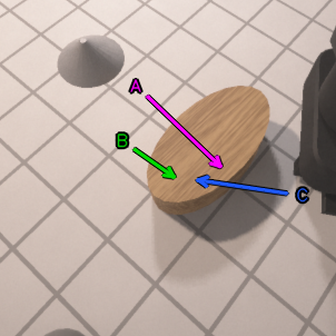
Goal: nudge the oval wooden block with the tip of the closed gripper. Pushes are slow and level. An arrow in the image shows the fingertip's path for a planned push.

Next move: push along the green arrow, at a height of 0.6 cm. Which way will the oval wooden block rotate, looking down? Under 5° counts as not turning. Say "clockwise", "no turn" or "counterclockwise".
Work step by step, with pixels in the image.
The push goes from (134, 149) to (173, 176).
In the image, it goes mostly right.
The center of mass is at (210, 149). Projected to the push's height, it's at (209, 155).
The push's line passes below the center of mass.
Pushing right, below the center of mass, turns it counterclockwise.
Answer: counterclockwise
